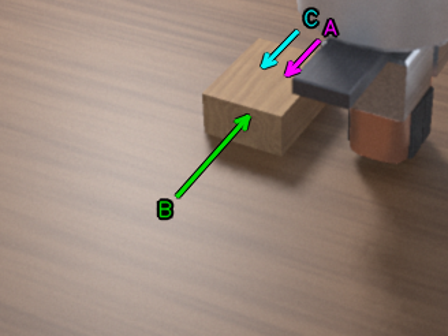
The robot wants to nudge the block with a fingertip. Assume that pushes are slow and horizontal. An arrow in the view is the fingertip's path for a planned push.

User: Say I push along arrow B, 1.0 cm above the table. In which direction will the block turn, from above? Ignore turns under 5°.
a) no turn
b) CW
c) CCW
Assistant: a
